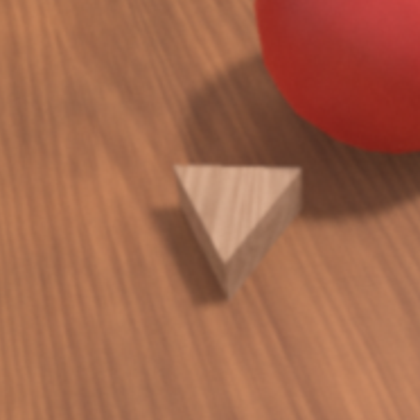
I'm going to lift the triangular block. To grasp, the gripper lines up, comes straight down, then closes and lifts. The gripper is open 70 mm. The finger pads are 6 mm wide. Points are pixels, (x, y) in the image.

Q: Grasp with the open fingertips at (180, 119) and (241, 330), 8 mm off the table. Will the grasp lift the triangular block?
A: Yes.
